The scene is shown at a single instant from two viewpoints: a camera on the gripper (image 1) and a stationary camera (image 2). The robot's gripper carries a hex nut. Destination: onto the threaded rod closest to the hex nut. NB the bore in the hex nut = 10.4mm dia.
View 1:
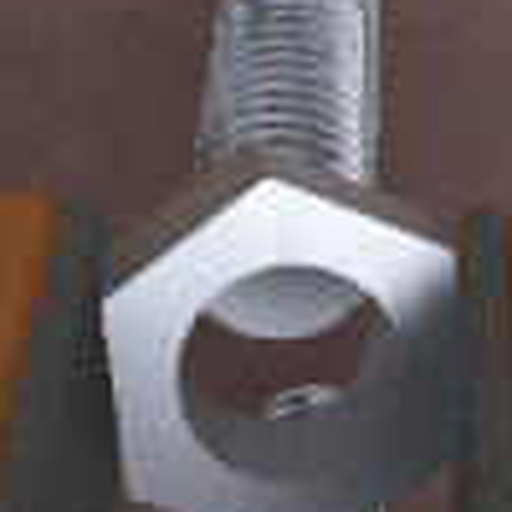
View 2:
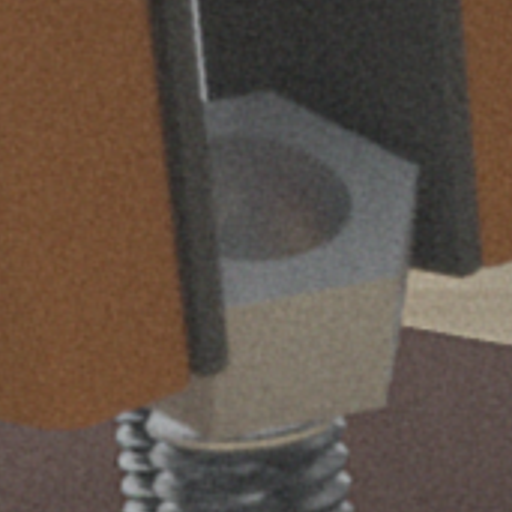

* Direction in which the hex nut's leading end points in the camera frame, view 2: [-0.19, 0.74, 0.65]
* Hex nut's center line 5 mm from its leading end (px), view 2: (241, 253)

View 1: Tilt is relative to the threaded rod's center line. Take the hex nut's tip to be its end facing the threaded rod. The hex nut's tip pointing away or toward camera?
away

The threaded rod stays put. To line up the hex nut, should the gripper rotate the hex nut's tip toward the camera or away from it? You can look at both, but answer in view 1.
Rotate the tip 21° toward the camera.

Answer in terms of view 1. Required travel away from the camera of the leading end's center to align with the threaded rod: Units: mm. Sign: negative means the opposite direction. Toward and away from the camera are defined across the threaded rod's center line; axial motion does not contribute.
0.0
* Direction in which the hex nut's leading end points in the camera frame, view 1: [-0.12, -0.18, 0.98]
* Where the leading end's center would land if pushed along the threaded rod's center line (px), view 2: (243, 408)
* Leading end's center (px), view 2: (236, 332)

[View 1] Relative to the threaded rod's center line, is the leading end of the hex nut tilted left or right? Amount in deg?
7° left

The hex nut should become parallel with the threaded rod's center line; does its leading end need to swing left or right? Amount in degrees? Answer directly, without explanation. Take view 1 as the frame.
7° right
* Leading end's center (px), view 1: (272, 318)
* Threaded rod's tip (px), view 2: (244, 408)
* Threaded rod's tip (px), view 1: (275, 269)
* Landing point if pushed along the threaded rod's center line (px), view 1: (276, 269)
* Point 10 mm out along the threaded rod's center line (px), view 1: (264, 397)
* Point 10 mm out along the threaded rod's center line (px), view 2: (225, 219)
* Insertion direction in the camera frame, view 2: [0.02, 0.93, 0.38]
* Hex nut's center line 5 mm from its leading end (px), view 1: (282, 350)

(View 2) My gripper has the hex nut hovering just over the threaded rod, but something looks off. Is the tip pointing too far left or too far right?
Too far left.
